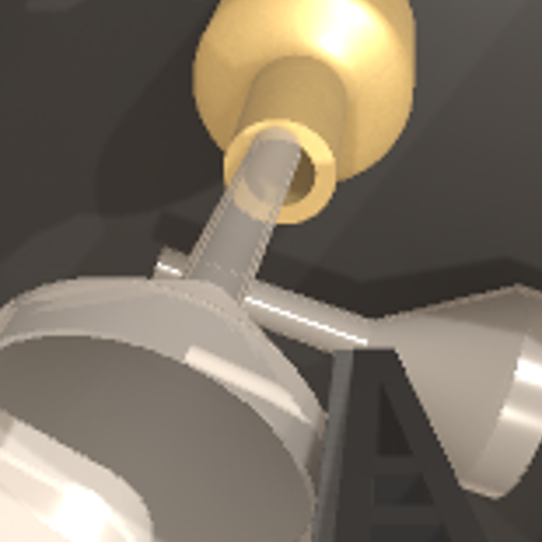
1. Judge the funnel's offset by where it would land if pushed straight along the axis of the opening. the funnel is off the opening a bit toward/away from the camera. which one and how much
toward, 4.4 mm
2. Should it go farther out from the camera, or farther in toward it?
Farther out from the camera, 4.4 mm.
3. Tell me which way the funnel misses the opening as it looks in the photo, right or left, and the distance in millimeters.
Left, 1.4 millimeters
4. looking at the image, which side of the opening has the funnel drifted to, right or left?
left
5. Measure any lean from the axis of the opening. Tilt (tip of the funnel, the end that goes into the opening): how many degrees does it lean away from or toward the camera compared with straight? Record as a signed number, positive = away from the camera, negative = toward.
-8°
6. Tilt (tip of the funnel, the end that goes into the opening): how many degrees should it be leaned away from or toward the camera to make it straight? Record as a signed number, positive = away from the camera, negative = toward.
8°
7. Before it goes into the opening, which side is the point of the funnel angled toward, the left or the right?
It's angled toward the right.
